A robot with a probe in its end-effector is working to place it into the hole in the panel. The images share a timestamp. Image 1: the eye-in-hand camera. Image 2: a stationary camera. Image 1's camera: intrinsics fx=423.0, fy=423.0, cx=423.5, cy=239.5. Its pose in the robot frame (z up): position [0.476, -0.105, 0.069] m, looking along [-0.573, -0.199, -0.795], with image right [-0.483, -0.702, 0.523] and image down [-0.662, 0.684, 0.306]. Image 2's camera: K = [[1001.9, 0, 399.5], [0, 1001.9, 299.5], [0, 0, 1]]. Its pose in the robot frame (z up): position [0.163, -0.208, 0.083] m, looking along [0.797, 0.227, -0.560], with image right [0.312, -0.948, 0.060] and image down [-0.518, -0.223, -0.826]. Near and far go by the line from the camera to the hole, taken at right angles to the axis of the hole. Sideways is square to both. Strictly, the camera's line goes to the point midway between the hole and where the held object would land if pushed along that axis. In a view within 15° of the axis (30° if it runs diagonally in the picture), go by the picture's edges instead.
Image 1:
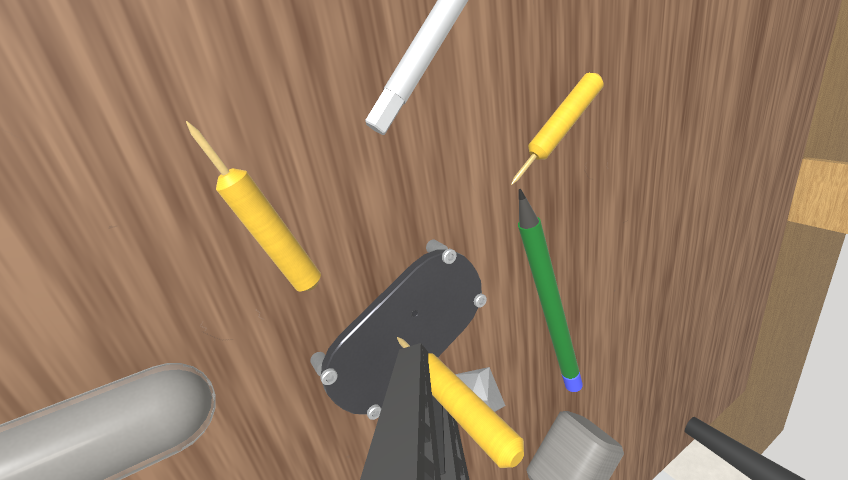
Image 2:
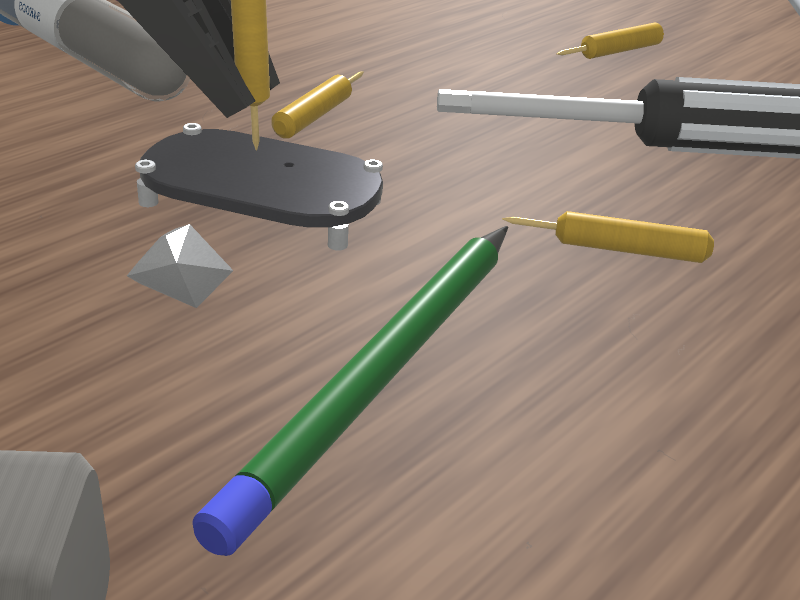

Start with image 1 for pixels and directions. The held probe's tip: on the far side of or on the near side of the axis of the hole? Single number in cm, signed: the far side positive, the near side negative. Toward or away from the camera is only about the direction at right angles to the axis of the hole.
-0.1
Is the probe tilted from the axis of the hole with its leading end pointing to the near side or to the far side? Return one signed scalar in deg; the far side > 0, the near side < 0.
-4
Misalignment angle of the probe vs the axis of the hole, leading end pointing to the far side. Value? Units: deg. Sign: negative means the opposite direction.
-4
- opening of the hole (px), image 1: (414, 313)
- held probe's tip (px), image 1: (397, 337)
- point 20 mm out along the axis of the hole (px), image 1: (449, 344)
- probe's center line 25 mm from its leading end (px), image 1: (443, 384)
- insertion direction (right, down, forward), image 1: [-0.52, -0.31, 0.80]
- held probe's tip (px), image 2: (256, 150)
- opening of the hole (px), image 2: (289, 164)
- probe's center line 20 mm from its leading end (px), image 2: (252, 80)
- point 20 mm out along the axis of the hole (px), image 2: (288, 92)
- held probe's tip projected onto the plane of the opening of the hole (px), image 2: (256, 157)
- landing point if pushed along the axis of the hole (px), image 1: (394, 334)
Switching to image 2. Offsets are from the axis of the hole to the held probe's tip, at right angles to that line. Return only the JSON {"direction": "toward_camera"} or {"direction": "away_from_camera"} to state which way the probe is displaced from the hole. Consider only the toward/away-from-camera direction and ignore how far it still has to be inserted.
{"direction": "away_from_camera"}
